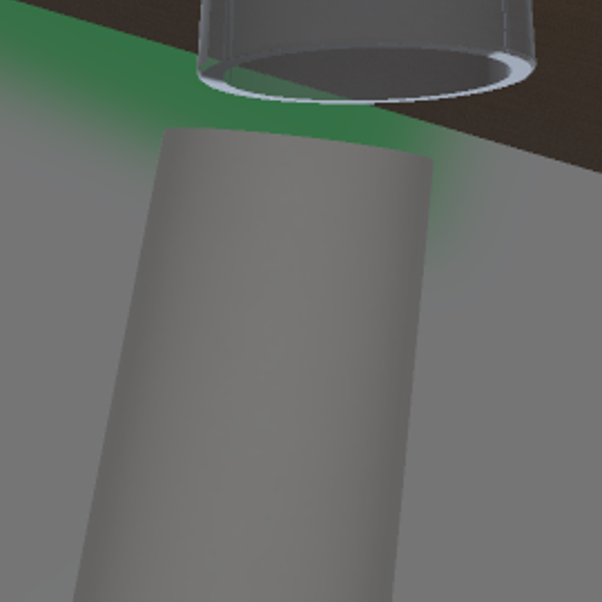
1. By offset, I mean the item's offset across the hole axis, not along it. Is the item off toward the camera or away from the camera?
toward the camera

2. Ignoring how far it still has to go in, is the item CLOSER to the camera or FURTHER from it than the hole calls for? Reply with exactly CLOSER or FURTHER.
CLOSER

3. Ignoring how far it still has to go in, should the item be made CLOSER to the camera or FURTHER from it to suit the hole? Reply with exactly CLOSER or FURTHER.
FURTHER

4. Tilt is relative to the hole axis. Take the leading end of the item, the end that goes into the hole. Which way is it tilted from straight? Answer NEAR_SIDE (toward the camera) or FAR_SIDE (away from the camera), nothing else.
NEAR_SIDE

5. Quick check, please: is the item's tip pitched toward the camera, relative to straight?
Yes

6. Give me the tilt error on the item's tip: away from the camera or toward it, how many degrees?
Toward the camera, 3°

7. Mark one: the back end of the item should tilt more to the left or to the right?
right

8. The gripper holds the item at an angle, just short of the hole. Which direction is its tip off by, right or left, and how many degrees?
Right, 7 degrees

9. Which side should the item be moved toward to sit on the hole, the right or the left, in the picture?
right

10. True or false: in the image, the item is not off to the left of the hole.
False

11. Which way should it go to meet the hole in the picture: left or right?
Right
